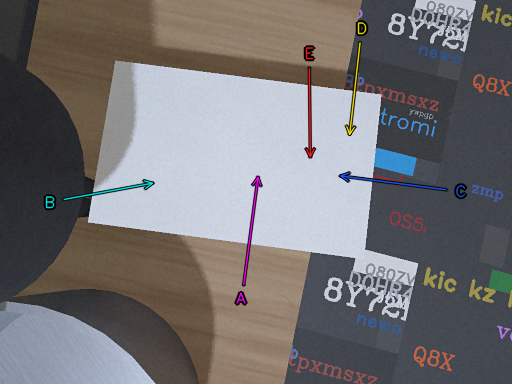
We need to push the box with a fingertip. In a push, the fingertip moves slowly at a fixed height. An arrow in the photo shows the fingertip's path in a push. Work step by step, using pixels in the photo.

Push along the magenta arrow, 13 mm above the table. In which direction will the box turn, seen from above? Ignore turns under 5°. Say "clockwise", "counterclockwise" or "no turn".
Center of mass: (238, 164)
Path: (243, 285) to (257, 177)
Looking along the push, its line passes 10 mm right of the center of mass.
Pushing on the right turns it counterclockwise.
Answer: counterclockwise
